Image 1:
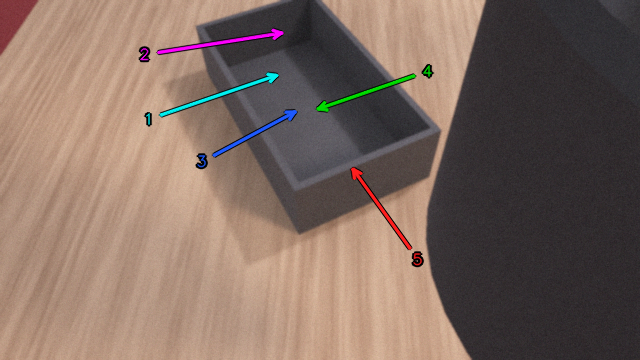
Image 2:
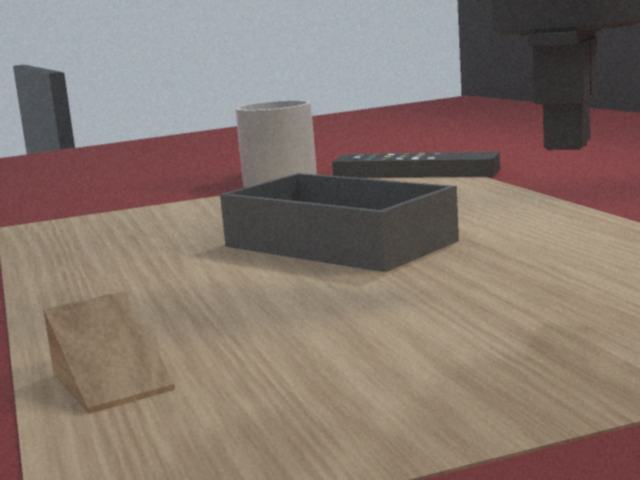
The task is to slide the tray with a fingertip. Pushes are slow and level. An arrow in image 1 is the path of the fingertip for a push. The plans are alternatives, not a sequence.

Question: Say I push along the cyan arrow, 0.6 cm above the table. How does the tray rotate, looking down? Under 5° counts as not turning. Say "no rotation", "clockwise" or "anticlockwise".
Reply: clockwise

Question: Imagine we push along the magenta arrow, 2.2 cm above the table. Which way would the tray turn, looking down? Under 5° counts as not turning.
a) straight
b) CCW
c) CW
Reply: c
